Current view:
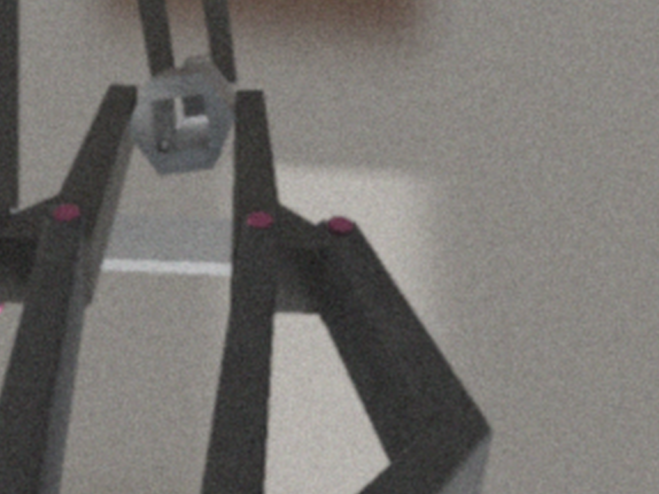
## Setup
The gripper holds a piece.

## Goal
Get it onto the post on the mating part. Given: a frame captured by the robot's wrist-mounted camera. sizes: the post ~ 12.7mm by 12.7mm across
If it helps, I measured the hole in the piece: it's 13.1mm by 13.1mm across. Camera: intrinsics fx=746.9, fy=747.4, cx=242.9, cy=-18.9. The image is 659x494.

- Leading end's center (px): (195, 102)
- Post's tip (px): (195, 102)
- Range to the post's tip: 23.6 cm
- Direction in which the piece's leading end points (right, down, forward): [0.01, 0.05, 1.00]
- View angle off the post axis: 6 deg
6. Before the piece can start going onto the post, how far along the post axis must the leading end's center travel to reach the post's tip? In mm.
Can't tell exactly when looking along the axis: probably 0 to 19 mm. A side view would settle it.
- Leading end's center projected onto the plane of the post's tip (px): (195, 102)
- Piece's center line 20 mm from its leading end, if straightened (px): (193, 109)
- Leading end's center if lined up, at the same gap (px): (195, 102)
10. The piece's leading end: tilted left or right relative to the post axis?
Right
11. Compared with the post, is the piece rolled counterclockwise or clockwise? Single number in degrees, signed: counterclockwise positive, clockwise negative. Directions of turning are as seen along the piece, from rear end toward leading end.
1
